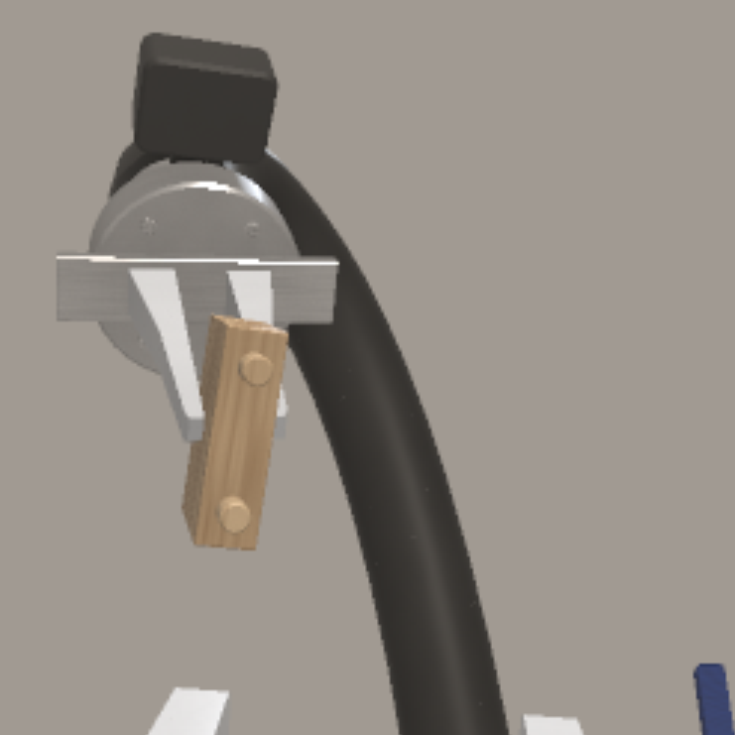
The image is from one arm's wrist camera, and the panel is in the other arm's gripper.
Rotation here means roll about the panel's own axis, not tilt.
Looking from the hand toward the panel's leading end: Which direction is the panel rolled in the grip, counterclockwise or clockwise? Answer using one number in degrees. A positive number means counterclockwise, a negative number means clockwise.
+8
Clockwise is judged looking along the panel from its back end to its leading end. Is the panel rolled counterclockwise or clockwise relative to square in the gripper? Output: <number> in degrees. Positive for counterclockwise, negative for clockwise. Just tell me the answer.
+8
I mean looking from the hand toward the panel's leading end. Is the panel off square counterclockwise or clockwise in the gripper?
Counterclockwise
